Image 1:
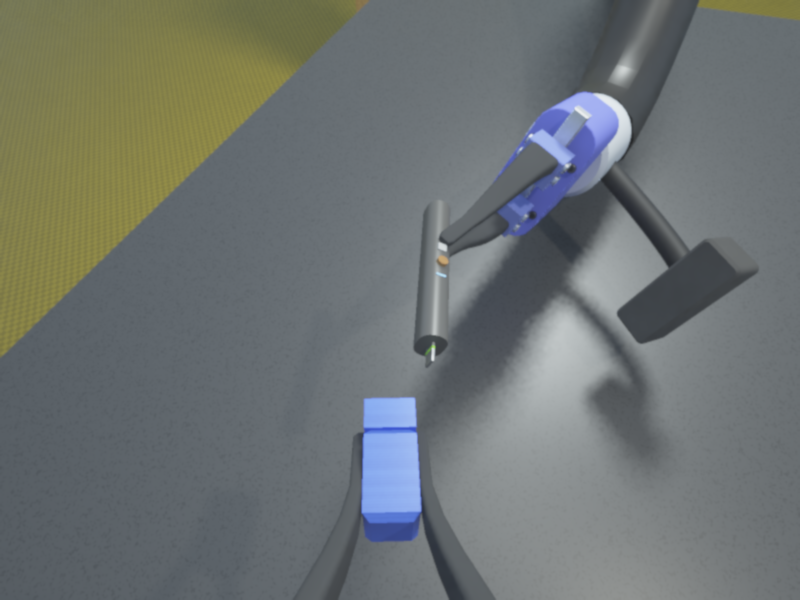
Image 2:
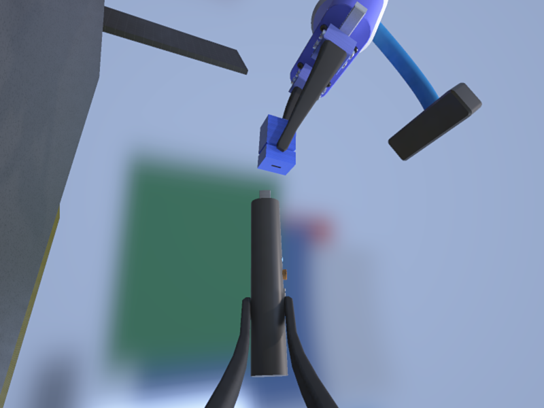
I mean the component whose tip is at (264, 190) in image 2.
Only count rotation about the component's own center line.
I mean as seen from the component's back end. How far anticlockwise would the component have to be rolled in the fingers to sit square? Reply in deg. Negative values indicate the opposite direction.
0

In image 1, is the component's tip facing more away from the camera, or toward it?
Toward
